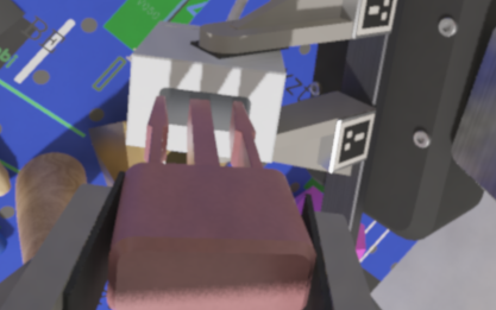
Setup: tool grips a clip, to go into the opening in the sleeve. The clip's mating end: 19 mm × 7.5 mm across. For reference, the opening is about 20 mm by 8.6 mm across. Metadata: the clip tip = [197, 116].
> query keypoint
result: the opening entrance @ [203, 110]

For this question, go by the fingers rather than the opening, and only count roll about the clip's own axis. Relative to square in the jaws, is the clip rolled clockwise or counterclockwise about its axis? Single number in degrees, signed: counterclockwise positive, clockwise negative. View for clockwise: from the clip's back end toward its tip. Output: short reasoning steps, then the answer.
Across its tip, its midline runs from [154, 113] to [240, 119]
Square in the fingers, that would run from [154, 113] to [240, 119]
So it's rolled about 0°
=> 0
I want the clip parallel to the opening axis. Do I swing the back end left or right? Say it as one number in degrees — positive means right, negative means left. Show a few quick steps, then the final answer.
Tip at [197, 116]
30 mm back along its center line: [206, 202]
If it were straight, that would be at [175, 200]
The difference has a component of 30.0 px right
At about 7.15 px/mm, that's 30.0 / 7.15 = 4.2 mm
Its back end leans asin(4.2 / 30) = 8° that way, so its tip points left
=> -8
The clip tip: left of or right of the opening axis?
Left
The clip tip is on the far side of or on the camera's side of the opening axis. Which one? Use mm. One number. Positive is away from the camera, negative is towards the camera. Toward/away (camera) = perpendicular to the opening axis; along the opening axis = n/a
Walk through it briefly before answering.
Tip at [197, 116], opening at [203, 110]
Gap along the axis ≈ 8.4 mm
Pushed straight in, it lands at [201, 100]
Its miss has a component of 9.2 px towards the camera
Scale that way ≈ 4.31 px/mm
Offset = 9.2 / 4.31 = 2.1 mm
=> -2.1
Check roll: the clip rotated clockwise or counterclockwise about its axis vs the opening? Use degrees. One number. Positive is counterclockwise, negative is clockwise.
0
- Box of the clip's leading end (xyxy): [152, 95, 242, 135]
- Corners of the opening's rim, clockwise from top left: [159, 86], [252, 97], [247, 134], [156, 123]
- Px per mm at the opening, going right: 4.6
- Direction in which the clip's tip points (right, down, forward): [-0.12, -0.30, 0.95]
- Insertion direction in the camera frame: [0.02, -0.28, 0.96]
